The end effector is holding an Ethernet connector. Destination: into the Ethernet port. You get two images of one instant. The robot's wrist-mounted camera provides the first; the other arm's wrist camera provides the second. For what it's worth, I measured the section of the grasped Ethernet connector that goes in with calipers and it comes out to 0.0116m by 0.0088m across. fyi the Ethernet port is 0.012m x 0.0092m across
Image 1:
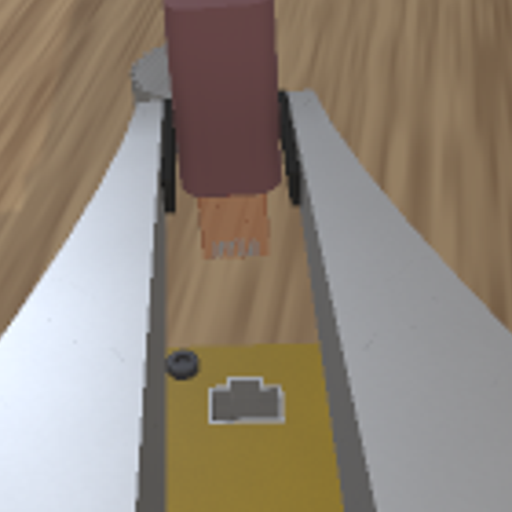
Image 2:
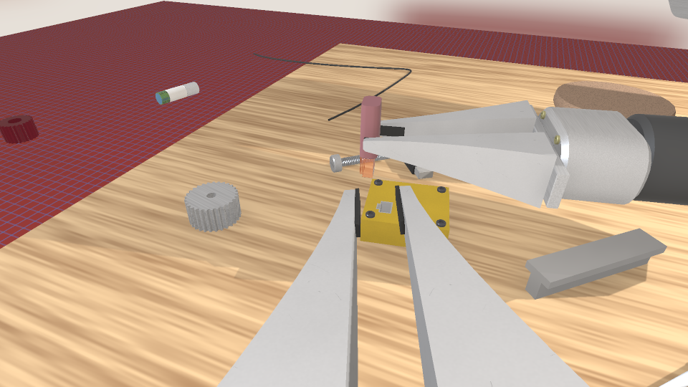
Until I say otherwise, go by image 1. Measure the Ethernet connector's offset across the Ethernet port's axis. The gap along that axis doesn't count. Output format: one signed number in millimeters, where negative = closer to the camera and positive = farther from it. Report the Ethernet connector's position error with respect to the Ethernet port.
13.1
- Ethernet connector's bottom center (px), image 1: [235, 246]
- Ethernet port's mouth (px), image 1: [245, 404]
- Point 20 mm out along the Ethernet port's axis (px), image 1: [239, 322]
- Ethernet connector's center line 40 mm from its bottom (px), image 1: [221, 48]
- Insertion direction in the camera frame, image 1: [0.10, 0.85, 0.52]
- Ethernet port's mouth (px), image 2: [385, 207]
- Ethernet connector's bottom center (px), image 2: [368, 173]
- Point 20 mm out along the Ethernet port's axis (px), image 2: [387, 182]
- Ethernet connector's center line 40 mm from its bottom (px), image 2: [371, 116]
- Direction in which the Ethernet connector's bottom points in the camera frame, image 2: [-0.01, 0.83, 0.56]
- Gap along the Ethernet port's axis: 25.8 mm
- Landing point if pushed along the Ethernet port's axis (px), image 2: [367, 205]
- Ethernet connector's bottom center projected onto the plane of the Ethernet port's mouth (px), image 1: [242, 350]

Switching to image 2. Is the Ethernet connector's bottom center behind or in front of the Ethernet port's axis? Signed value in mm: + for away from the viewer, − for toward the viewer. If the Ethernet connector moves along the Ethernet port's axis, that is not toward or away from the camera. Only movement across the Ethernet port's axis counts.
1.1

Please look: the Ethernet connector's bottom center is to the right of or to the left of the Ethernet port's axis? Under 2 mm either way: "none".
Left
